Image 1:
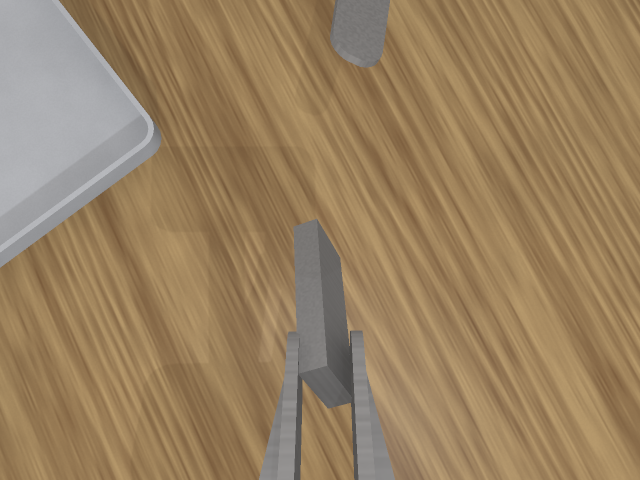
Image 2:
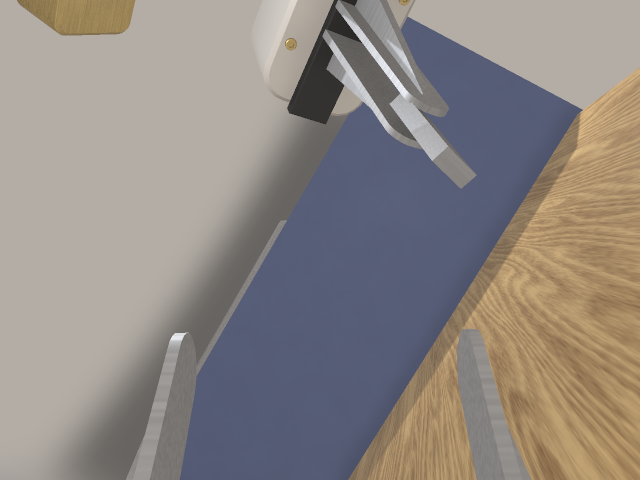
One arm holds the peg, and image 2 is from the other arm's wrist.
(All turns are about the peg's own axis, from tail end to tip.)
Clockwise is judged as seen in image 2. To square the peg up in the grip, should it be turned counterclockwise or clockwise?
counterclockwise
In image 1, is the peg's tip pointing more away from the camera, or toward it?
away
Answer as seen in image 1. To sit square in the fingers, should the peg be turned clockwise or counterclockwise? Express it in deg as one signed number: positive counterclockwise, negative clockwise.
-21.7
